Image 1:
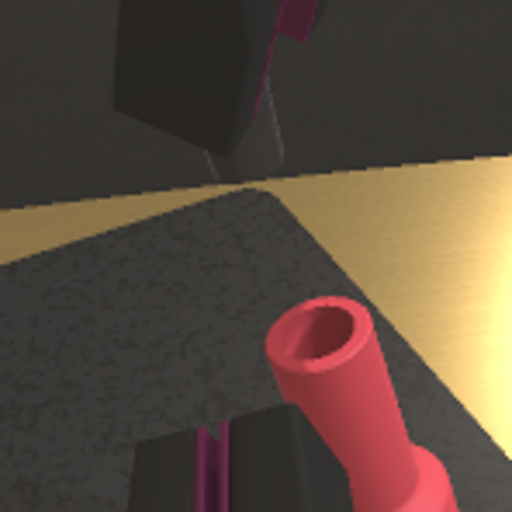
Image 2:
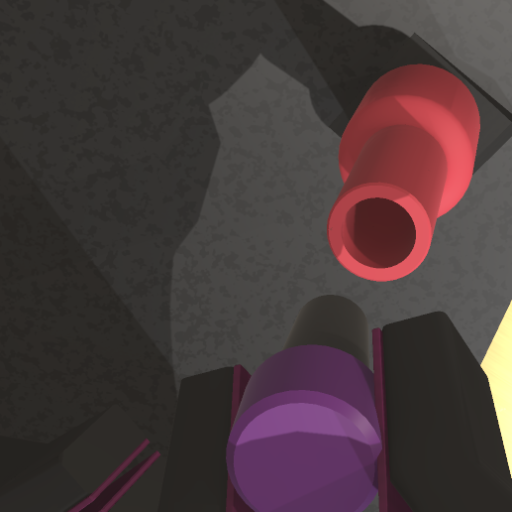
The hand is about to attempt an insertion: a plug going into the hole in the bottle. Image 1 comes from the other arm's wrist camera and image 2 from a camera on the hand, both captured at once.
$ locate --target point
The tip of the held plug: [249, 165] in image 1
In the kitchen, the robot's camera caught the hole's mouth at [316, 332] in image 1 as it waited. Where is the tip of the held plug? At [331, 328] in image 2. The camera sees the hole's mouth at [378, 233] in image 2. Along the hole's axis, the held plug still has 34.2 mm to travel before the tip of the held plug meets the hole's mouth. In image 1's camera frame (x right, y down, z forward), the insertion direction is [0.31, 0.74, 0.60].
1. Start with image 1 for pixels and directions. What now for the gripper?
Swing the plug's back end 3° left and 5° toward the camera, pivoting on its tip. Shift the plug 0.9 mm right and 2.2 mm away from the camera. Then slide it straight in.
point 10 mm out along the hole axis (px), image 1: [299, 284]
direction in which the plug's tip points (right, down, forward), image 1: [0.27, 0.80, 0.53]
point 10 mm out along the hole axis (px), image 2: [370, 255]
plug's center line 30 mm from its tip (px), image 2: [309, 436]
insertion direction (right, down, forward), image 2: [0.18, -0.36, 0.91]
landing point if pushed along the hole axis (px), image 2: [366, 240]
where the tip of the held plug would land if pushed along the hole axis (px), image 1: [314, 342]

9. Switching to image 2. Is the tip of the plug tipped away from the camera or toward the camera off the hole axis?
away

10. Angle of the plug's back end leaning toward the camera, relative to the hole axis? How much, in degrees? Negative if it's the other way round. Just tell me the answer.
4
